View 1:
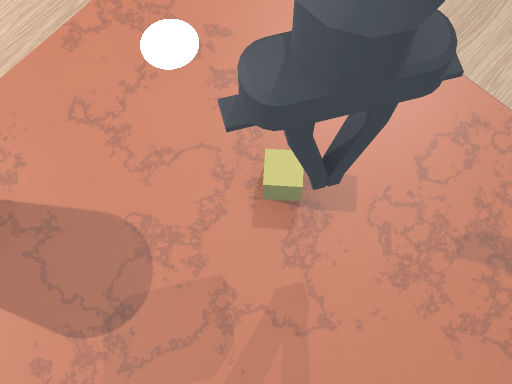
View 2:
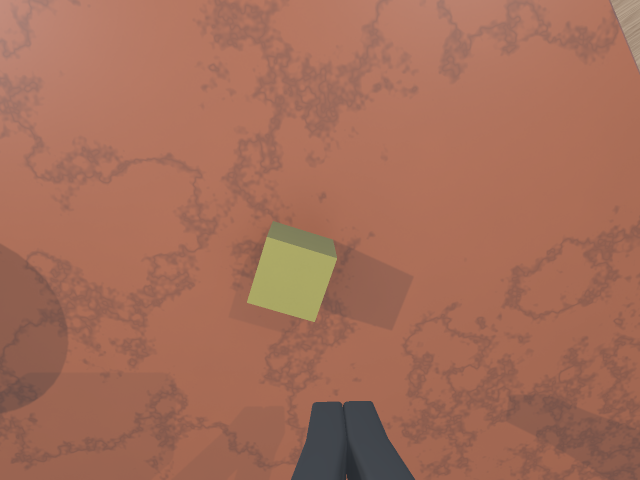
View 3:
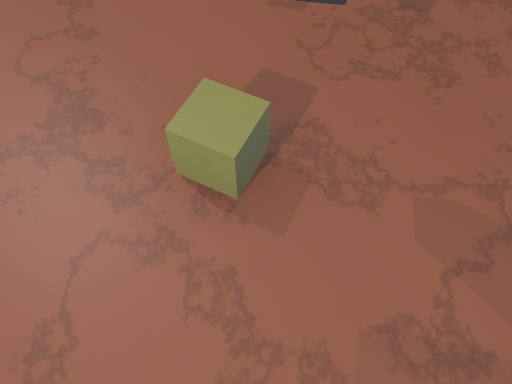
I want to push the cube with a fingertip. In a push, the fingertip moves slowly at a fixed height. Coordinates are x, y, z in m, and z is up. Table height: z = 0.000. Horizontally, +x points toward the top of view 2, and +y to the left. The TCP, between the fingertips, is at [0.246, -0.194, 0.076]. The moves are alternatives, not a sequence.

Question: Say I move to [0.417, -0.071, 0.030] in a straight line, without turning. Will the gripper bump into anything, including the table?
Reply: No.

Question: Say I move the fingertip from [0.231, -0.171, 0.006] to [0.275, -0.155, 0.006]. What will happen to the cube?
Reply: It slides, and turns clockwise by about 30° (seen from above).

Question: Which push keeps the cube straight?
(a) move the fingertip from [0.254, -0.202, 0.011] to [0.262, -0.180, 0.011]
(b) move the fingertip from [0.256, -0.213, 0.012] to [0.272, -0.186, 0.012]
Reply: (b)

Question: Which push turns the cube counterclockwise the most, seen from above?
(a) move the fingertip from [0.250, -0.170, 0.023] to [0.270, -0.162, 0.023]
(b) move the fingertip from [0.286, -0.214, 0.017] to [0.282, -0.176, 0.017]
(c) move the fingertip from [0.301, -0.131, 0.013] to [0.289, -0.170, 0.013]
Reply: (b)
